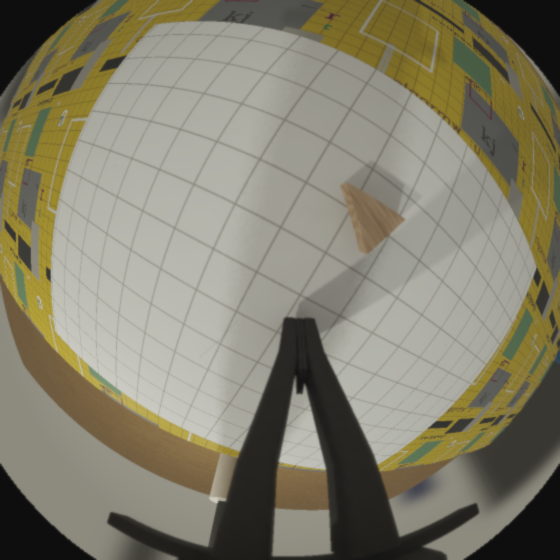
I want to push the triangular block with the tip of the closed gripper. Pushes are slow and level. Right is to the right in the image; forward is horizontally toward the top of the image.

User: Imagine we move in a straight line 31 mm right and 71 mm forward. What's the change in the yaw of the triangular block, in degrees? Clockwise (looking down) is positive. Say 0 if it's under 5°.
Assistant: 16

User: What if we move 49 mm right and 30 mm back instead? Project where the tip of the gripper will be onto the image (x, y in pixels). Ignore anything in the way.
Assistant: [362, 363]
